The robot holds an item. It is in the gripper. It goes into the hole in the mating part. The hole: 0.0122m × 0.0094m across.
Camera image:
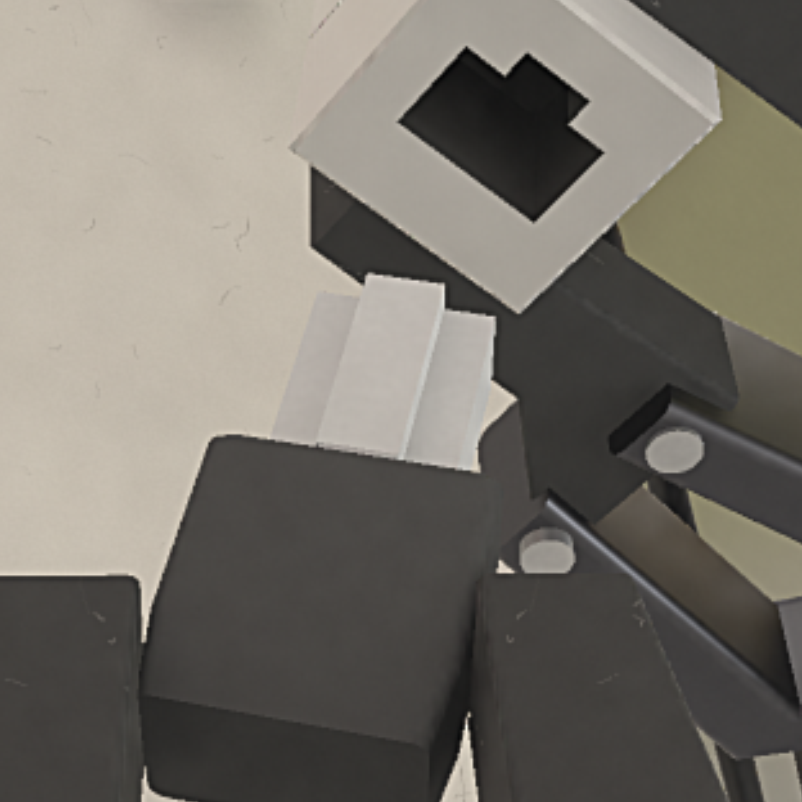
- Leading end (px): (406, 337)
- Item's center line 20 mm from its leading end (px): (338, 573)
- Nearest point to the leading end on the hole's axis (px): (497, 235)
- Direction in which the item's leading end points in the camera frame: [0.23, -0.77, 0.59]
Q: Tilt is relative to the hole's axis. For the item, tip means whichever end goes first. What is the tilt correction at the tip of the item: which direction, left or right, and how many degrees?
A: Left, 8°
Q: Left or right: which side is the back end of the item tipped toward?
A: Left
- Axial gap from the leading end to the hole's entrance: 12.3 mm
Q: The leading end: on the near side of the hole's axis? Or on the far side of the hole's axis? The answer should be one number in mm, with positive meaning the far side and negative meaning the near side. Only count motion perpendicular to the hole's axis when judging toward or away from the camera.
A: +8.1
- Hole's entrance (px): (501, 137)
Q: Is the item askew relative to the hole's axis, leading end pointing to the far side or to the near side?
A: Near side
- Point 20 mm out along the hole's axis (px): (495, 304)
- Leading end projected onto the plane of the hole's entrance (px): (415, 236)
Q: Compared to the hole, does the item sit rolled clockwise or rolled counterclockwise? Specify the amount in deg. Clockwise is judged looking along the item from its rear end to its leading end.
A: 37° counterclockwise
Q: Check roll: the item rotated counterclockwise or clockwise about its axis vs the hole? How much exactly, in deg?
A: 37° counterclockwise
